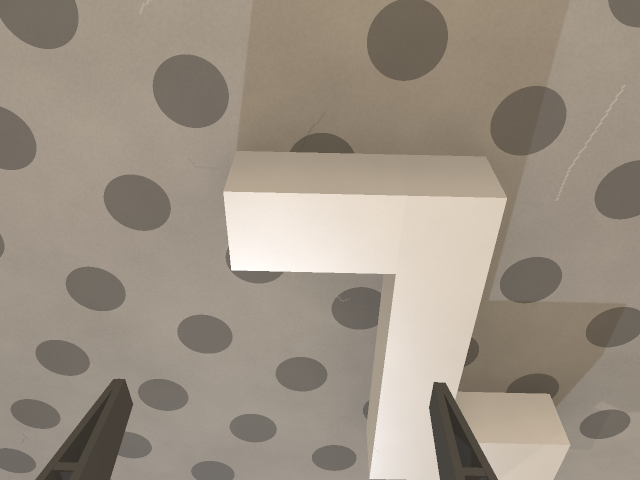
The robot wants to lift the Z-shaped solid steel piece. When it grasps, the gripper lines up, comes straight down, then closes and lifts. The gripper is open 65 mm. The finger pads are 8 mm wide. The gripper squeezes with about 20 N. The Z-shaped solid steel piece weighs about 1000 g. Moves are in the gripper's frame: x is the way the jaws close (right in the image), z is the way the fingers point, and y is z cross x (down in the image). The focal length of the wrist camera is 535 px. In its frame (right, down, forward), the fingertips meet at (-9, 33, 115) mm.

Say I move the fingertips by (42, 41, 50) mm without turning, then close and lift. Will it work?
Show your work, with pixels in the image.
Open fingertips: (324, 352) and (519, 354)
Their height above the table: 15 mm
Way in: clear.
The fingers overlap it by 8 mm from their tips.
Width at the pads: 25 mm
Once gripped, the pads press on it head-on.
Weight: about 1000 g
Center of mass: (418, 342), 1 mm horizontally from the middle of where it's gripped
The pads can hold that.
Answer: Yes.

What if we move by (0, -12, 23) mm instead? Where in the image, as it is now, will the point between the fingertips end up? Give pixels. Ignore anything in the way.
(284, 284)

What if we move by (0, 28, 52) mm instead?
(295, 320)

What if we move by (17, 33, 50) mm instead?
(347, 334)

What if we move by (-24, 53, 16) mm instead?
(209, 464)
